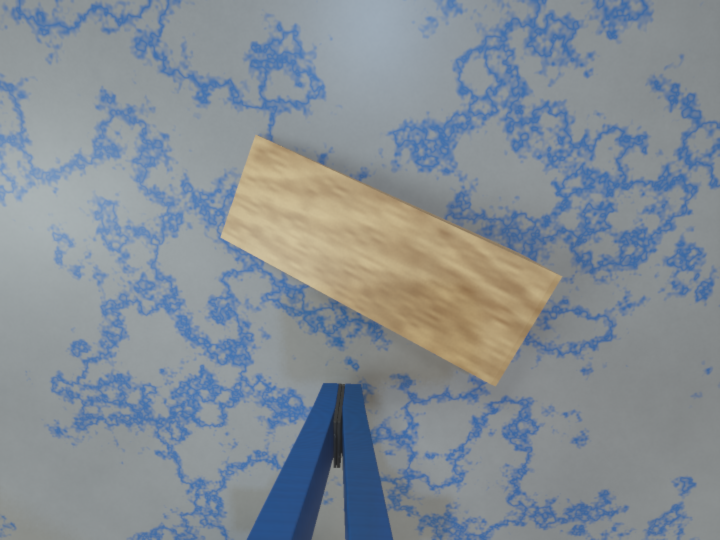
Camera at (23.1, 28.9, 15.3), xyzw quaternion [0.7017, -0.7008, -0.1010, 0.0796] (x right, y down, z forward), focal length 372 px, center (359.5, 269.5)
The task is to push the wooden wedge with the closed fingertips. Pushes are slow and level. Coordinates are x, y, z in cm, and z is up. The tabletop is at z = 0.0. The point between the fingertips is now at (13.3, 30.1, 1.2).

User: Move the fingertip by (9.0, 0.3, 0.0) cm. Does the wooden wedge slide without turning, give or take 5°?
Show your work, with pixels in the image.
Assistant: The push goes from (341, 404) to (331, 193).
In the image, it goes mostly up.
The center of mass is at (408, 267).
The push's line passes left of the center of mass.
Pushing up, left of the center of mass, turns it clockwise.
Answer: No
